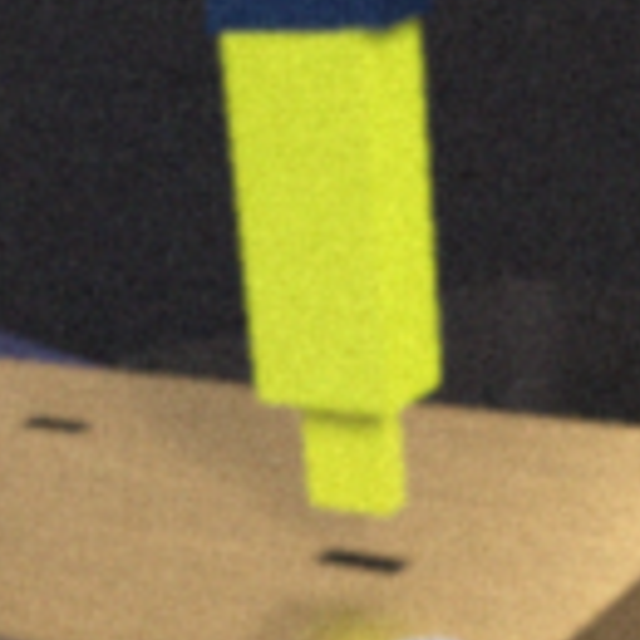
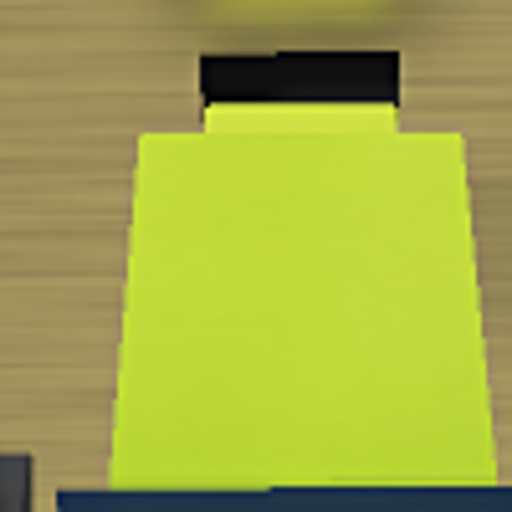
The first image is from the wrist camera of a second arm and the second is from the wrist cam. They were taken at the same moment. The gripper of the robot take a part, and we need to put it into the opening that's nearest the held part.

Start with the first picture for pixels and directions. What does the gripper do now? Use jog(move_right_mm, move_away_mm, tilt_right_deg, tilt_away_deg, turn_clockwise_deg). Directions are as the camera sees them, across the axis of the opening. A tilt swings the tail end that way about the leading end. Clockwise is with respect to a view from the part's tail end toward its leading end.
jog(0.0, 0.0, 0, 0, 0)
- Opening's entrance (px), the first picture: [362, 561]
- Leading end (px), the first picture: [357, 504]
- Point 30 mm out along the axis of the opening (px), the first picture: [330, 173]
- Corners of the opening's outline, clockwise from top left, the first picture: [310, 561], [330, 547], [414, 561], [395, 575]
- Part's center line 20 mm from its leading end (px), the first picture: [336, 246]
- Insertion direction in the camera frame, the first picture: [0.15, 0.88, 0.45]
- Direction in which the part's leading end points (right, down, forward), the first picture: [0.15, 0.88, 0.45]
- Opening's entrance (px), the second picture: [300, 87]
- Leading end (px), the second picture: [300, 133]
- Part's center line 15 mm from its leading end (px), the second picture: [301, 298]
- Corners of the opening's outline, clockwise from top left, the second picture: [200, 52], [399, 51], [399, 121], [201, 122]
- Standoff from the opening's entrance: 5 mm
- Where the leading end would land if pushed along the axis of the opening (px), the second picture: [300, 87]
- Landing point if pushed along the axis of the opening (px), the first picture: [362, 561]
